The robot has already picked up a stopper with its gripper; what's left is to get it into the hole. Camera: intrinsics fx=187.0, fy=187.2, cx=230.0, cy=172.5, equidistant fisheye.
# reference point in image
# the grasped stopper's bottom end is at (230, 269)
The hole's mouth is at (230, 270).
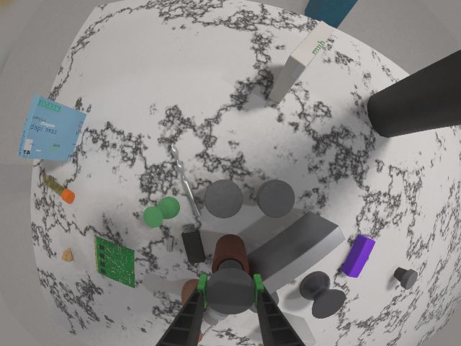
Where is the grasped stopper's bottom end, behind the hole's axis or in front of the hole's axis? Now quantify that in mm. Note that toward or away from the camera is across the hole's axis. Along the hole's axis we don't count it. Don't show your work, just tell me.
in front, 2.9 mm
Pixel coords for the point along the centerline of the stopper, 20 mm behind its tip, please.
(230, 281)
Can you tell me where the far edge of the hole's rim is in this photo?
(230, 281)
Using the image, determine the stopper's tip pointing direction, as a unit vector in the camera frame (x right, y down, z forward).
[0.00, -0.01, 1.00]
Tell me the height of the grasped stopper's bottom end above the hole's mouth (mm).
3.9 mm
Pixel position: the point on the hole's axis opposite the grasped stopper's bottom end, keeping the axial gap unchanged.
(230, 272)
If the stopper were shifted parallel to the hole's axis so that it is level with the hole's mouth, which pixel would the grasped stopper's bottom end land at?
(230, 267)
